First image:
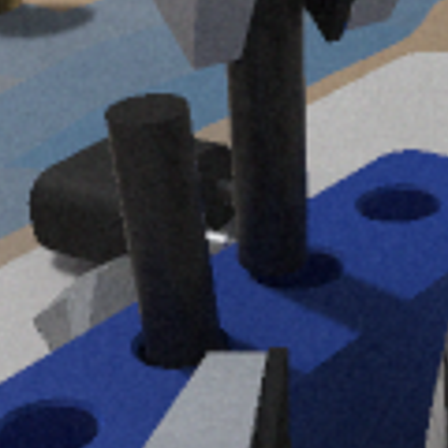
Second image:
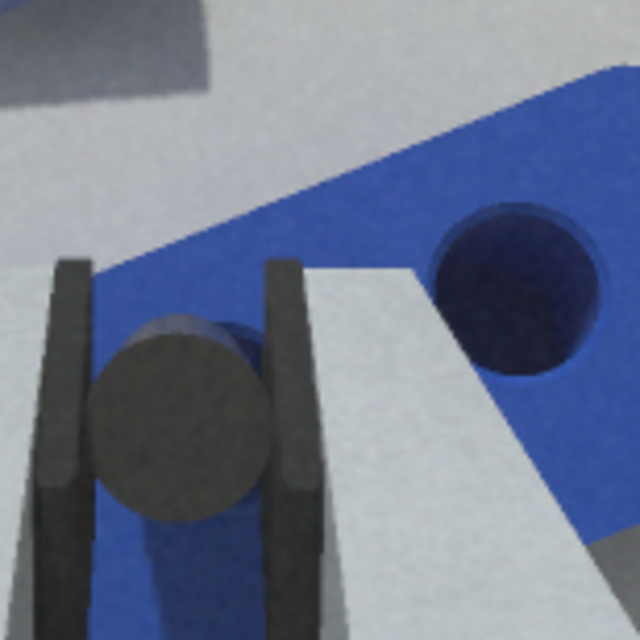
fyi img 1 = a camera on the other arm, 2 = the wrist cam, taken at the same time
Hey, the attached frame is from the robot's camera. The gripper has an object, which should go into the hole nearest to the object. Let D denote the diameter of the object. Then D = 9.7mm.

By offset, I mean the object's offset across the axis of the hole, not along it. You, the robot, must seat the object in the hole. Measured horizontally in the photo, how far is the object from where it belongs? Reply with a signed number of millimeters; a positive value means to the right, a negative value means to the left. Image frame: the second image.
-3 mm

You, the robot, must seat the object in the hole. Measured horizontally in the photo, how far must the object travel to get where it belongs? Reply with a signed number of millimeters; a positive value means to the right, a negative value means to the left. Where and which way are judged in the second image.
+3 mm

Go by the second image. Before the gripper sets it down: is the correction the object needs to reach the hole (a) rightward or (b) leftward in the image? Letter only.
a

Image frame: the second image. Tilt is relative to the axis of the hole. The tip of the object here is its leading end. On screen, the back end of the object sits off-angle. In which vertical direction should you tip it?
Up

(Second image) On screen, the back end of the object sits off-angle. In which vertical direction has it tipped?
Down

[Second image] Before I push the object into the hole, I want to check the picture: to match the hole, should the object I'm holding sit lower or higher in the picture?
lower

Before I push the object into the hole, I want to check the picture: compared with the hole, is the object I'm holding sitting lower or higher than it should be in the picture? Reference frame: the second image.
higher
